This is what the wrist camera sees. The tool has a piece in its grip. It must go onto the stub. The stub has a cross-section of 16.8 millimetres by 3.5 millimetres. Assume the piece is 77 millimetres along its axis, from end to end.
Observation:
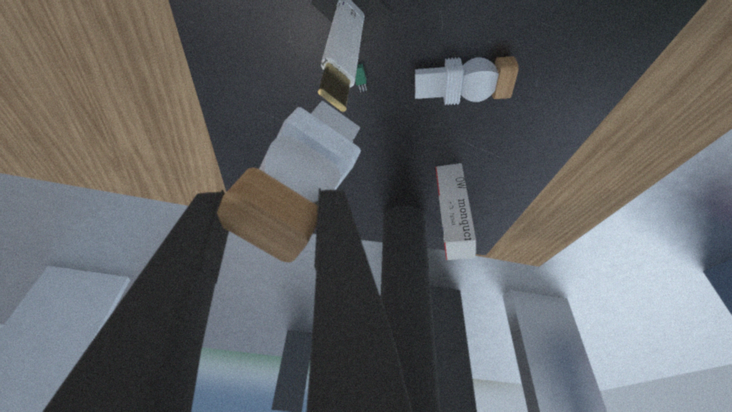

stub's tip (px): [332, 100]
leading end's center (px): [337, 120]
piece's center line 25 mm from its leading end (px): [319, 146]
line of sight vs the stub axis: 34 deg
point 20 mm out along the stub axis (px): [327, 125]
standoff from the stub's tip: 10.3 mm
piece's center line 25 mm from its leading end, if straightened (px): [331, 154]
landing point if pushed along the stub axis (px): [339, 107]
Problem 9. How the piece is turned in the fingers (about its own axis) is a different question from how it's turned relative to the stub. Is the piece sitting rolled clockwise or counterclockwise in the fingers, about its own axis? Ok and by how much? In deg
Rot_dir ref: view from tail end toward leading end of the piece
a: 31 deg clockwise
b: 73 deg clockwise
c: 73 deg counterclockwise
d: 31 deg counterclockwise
a
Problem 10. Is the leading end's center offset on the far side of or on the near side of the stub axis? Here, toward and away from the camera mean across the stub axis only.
far side
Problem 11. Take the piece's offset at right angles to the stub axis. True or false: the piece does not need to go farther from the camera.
True
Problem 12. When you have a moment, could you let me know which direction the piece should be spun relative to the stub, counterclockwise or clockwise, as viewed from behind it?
Clockwise
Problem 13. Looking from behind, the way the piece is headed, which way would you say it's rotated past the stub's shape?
Counterclockwise.
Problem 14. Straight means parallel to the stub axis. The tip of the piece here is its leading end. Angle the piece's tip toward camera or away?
toward
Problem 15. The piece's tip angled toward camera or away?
away
